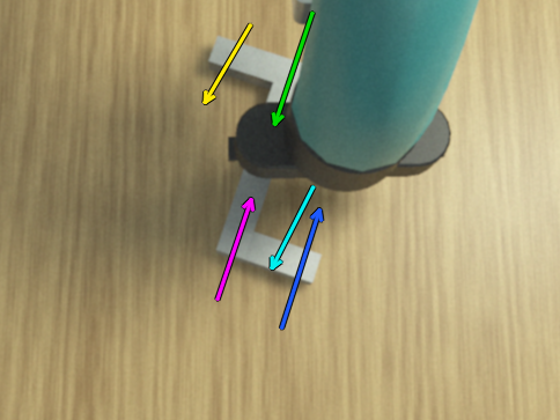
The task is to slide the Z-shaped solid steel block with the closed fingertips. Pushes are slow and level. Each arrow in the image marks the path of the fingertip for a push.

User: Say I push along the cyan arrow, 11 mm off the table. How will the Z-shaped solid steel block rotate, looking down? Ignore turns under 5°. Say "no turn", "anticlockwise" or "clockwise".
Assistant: clockwise
